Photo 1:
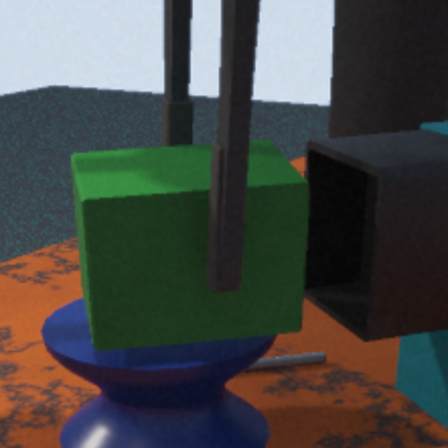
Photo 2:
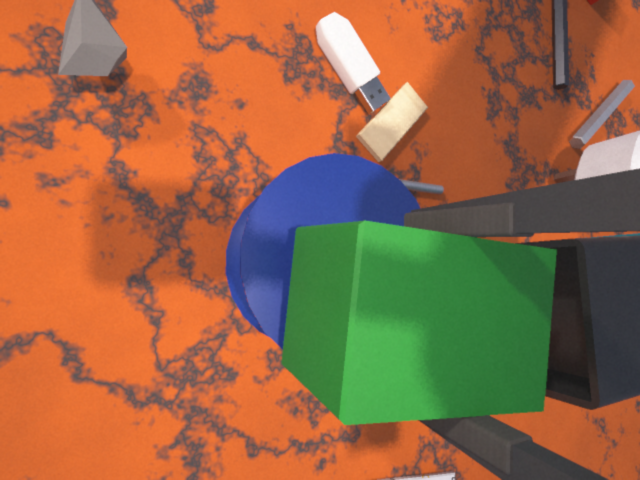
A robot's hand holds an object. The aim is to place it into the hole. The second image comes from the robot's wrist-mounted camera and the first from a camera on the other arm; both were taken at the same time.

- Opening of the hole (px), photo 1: (336, 239)
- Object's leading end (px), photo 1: (287, 233)
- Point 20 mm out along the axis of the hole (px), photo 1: (271, 247)
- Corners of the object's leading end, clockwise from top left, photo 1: (272, 143), (310, 184), (302, 327), (267, 274)
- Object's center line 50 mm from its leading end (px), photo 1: (110, 248)
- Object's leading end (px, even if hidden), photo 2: (490, 316)
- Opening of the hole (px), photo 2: (518, 316)
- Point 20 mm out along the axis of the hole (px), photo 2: (470, 323)
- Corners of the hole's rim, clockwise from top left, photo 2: (465, 253), (576, 246), (591, 402), (474, 368)
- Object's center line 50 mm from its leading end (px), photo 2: (341, 307)
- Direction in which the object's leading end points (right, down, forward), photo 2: [0.92, 0.11, 0.38]
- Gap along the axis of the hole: 1.47 cm
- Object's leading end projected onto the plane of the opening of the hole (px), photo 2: (525, 311)
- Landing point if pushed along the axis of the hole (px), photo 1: (334, 228)

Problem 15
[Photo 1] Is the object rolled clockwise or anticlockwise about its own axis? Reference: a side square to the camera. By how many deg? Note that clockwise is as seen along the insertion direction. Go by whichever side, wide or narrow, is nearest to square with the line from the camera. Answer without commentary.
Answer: Clockwise, 20 deg

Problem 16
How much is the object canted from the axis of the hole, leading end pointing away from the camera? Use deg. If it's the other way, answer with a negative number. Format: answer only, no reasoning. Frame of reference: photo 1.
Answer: -8

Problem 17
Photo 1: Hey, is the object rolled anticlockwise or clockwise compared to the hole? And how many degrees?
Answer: Clockwise, 5 deg

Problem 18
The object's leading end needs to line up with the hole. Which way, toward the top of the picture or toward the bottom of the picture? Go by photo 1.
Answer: Down

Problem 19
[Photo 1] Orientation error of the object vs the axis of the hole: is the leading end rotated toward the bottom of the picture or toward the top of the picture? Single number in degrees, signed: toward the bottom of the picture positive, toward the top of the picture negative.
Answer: 2

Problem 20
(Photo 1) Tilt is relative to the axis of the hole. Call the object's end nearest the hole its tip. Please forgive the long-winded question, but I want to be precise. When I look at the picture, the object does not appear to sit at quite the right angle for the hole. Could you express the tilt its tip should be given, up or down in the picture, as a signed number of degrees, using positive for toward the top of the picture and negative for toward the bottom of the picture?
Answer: +2°

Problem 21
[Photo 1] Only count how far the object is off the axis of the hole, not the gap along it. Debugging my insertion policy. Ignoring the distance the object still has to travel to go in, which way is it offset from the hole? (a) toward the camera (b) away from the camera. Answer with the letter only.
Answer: b

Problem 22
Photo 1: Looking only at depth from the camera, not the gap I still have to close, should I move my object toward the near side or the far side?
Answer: Toward the near side.

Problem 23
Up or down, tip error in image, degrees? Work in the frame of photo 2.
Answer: Down 8°
